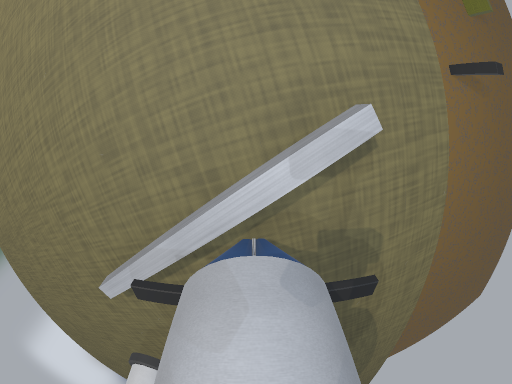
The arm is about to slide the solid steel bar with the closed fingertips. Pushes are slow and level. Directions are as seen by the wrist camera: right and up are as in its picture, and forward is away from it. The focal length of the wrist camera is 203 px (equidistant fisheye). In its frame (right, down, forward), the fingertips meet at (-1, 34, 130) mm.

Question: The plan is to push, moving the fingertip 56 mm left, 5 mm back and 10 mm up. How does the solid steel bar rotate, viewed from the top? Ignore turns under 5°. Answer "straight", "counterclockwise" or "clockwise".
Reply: straight

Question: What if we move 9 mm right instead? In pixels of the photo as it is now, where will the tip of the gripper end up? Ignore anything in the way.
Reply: (268, 243)

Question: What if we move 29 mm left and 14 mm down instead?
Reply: (211, 262)

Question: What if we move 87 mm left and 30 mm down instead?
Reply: (141, 274)

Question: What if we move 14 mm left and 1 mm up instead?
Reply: (232, 242)

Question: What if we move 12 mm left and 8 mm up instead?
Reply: (235, 231)

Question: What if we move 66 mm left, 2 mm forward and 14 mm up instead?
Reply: (160, 219)
